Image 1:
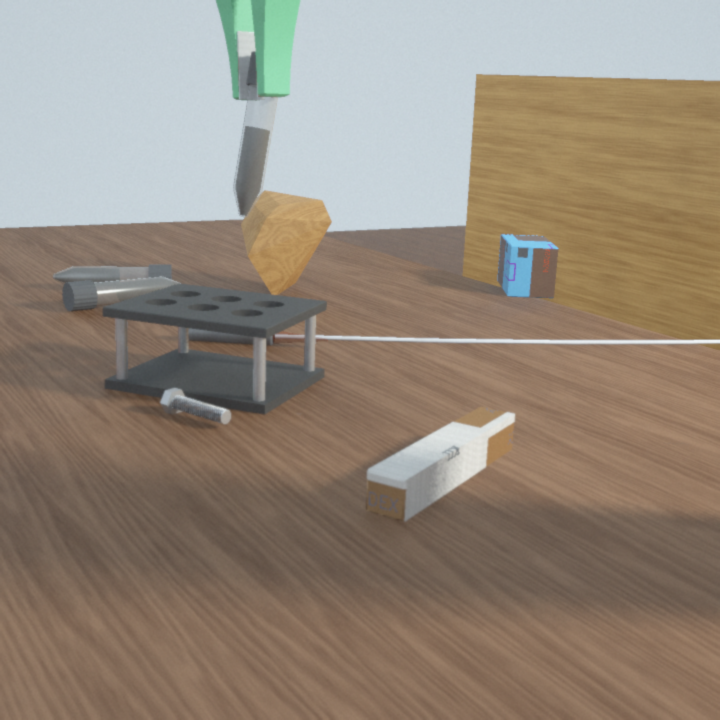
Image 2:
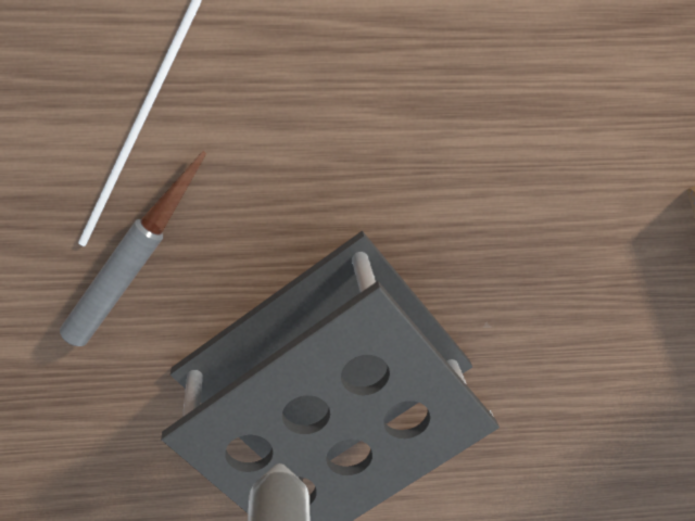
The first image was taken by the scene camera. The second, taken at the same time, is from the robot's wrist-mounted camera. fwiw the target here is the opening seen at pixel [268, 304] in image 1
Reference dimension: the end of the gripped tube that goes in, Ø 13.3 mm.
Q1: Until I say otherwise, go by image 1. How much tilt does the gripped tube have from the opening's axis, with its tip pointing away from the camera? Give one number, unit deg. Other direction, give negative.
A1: -7
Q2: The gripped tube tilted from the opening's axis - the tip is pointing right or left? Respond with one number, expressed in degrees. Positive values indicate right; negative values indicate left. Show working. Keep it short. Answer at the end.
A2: Tip at (243, 217)
50 mm back along its center line: (261, 106)
If it were straight, that would be at (244, 103)
The difference has a component of 17.2 px right
At about 2.27 px/mm, that's 17.2 / 2.27 = 7.6 mm
Its tail end leans asin(7.6 / 50) = 9° that way, so its tip points left
Answer: -9
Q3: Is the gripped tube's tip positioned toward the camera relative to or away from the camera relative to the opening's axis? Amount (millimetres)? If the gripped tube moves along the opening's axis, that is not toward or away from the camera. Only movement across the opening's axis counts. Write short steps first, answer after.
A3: Image 1: tip at (243, 217), opening at (268, 304)
Image 2: tip at (279, 469), opening at (365, 375)
Let g be the gap along the axis, d the offset away from image 1's camera, and s the offset to the right in image 1
s ≈ -12.0 mm
In image 1 it looks 39.1 mm out along the axis: 0.98 g + 0.21 d = 39.1
In image 2 it looks -25.0 mm across the axis (right is positive): -0.78 d + 0.62 s = -25.0
Solving: g = 35.1 mm, d = 22.5 mm
Answer: away, 22.5 mm
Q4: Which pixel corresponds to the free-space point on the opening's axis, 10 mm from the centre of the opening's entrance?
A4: (269, 281)
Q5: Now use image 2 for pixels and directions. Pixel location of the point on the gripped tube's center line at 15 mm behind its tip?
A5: (278, 506)
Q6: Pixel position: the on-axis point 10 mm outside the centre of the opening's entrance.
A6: (370, 397)
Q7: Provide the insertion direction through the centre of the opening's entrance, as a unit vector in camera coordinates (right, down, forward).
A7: [-0.11, -0.46, 0.88]
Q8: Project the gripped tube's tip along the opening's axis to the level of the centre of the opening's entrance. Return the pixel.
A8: (274, 382)
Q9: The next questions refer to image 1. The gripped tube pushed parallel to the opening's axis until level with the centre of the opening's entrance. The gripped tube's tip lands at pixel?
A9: (242, 293)
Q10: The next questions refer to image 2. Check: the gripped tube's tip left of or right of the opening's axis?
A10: left
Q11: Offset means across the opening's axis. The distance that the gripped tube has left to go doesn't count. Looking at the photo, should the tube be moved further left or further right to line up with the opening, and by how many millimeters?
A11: Further right, 25.4 mm
